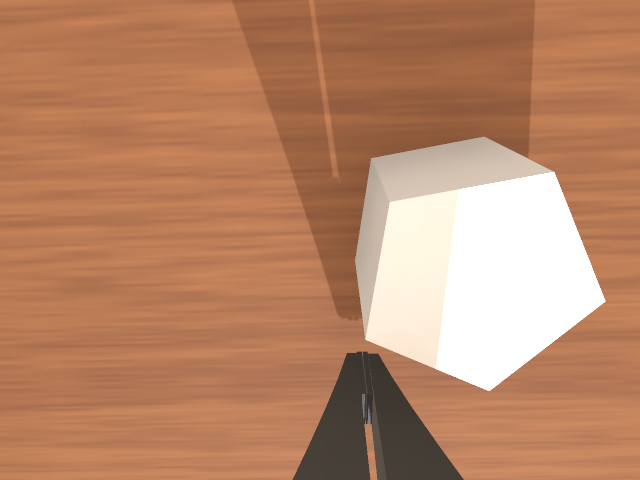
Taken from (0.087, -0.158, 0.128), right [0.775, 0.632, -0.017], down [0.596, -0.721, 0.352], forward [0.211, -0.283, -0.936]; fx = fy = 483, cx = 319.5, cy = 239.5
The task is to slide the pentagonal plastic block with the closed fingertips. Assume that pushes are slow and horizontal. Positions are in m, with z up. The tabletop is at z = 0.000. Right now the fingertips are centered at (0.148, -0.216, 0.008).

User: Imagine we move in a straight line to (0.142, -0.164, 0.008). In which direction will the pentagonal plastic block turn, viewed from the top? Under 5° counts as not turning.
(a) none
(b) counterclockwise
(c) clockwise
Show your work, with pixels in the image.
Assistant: The push goes from (361, 365) to (478, 222).
In the image, it goes mostly up.
The center of mass is at (454, 247). Projected to the push's height, it's at (442, 230).
The push's line passes right of the center of mass.
Pushing up, right of the center of mass, turns it counterclockwise.
Answer: b

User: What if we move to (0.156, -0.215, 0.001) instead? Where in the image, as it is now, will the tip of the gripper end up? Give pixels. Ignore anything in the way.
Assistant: (384, 362)

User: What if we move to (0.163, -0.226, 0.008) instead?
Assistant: (379, 412)
